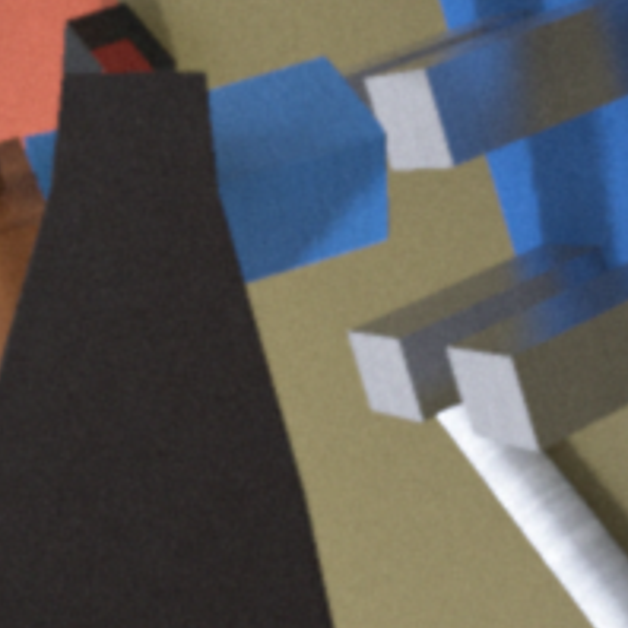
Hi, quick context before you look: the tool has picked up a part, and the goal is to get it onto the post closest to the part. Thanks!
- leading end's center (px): (356, 146)
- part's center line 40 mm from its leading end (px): (45, 241)
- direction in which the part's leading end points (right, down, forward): [0.95, -0.29, 0.09]
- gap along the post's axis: 12.9 mm
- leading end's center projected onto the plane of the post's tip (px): (438, 114)
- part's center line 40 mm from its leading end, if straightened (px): (69, 258)
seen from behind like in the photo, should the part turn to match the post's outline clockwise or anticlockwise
anticlockwise
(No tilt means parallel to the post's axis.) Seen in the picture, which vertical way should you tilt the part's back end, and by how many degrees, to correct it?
Down, 4.1°
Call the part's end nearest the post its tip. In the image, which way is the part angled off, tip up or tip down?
Tip down
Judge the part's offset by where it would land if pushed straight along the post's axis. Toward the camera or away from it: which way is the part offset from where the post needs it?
Toward
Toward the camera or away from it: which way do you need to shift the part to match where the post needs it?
Away
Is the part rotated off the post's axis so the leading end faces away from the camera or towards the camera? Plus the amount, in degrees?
towards, 14.3 degrees
